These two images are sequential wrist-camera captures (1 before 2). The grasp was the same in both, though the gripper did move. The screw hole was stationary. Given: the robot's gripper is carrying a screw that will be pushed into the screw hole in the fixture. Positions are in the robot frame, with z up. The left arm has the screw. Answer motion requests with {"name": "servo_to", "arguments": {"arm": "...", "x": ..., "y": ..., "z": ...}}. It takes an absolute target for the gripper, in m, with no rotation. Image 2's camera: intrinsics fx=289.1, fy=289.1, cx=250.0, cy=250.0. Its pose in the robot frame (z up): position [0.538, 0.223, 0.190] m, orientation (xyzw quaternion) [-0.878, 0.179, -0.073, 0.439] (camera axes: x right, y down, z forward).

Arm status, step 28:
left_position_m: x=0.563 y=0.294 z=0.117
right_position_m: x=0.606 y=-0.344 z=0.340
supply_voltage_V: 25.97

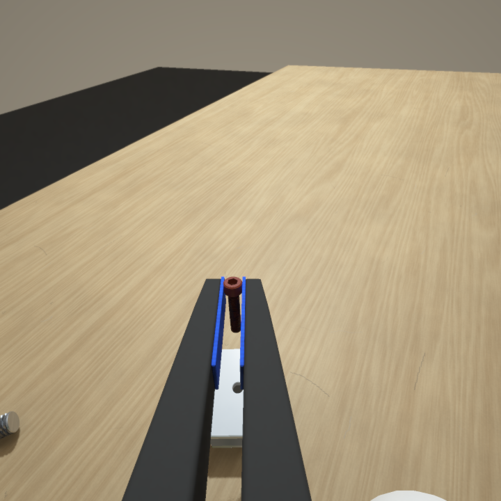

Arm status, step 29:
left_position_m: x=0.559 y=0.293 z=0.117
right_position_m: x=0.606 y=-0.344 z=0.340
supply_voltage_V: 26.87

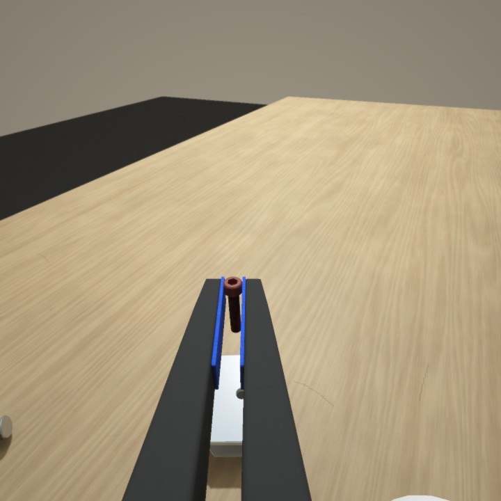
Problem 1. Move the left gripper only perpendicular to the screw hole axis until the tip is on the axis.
{"name": "servo_to", "arguments": {"arm": "left", "x": 0.558, "y": 0.291, "z": 0.117}}
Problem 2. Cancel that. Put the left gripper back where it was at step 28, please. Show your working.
Now at x=0.559 y=0.293 z=0.117
Move by x=0.004 y=0.001 z=0.000
x: 0.559 + 0.004 = 0.563
y: 0.293 + 0.001 = 0.294
z: 0.117 + 0.000 = 0.117
Final answer: {"name": "servo_to", "arguments": {"arm": "left", "x": 0.563, "y": 0.294, "z": 0.117}}
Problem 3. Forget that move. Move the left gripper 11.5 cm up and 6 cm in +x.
{"name": "servo_to", "arguments": {"arm": "left", "x": 0.619, "y": 0.293, "z": 0.232}}
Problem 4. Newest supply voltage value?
26.87 V
